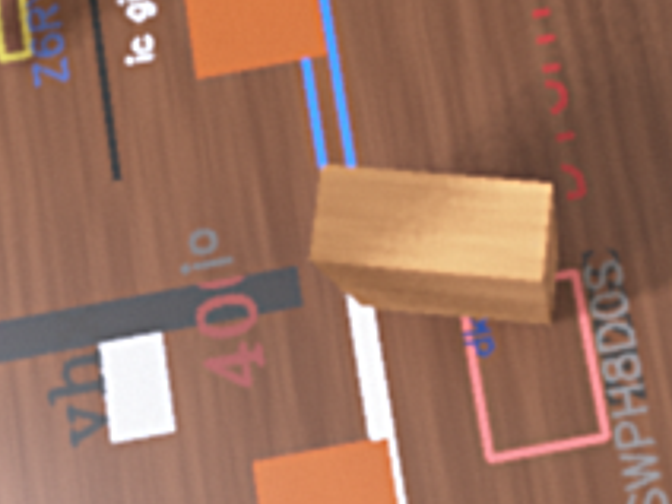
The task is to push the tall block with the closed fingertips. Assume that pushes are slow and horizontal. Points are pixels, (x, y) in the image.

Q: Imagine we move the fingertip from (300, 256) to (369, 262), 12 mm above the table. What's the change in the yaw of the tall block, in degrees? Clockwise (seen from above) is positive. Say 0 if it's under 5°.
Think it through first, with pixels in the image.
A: In the image, it goes mostly right.
The center of mass is at (447, 251). Projected to the push's height, it's at (456, 270).
The push's line passes through the center of mass.
Pushing right, through the center of mass, slides it with almost no turn.
Answer: 0
